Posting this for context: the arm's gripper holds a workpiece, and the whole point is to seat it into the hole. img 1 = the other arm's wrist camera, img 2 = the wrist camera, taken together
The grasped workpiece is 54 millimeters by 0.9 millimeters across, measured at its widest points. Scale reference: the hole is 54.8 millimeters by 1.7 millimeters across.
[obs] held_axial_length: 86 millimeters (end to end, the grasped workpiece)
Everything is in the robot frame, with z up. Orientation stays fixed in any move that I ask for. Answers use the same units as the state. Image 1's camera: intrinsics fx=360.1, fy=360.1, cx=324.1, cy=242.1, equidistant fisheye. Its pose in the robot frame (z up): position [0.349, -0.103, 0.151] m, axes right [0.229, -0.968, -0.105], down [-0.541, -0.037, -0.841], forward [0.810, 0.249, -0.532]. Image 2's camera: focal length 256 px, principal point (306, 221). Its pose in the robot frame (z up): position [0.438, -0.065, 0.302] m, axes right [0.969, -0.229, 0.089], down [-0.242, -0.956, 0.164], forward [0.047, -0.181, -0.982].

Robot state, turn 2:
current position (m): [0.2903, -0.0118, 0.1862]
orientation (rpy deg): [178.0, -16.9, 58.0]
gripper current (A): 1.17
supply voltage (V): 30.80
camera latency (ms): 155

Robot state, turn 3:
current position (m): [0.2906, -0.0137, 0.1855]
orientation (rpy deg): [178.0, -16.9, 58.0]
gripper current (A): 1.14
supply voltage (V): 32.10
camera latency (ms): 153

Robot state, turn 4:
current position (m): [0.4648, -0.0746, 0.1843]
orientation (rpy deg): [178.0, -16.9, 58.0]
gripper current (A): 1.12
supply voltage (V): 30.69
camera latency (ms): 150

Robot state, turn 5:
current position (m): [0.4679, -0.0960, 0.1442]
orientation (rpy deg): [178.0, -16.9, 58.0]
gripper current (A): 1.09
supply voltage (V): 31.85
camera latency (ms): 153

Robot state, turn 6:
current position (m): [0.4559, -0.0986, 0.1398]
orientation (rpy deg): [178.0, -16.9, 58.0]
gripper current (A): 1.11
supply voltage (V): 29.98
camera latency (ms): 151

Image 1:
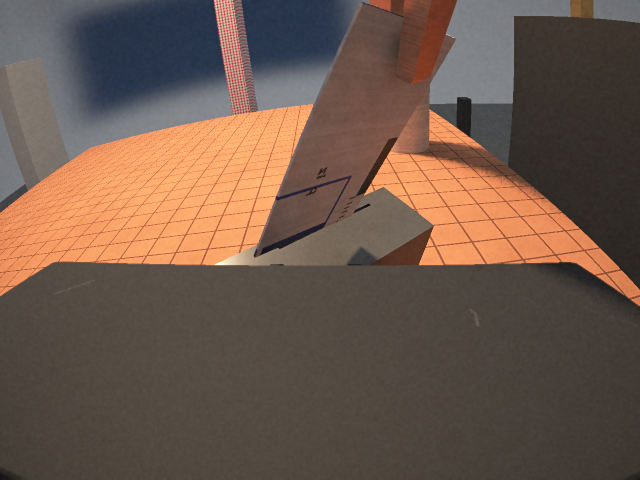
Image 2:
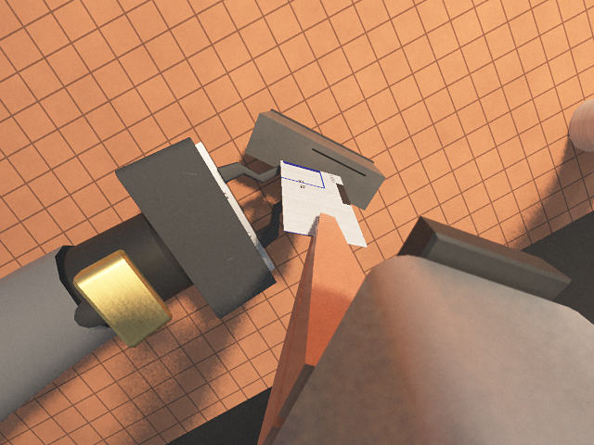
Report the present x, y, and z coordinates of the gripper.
[0.4559, -0.0986, 0.1398]
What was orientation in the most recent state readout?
[178.0, -16.9, 58.0]
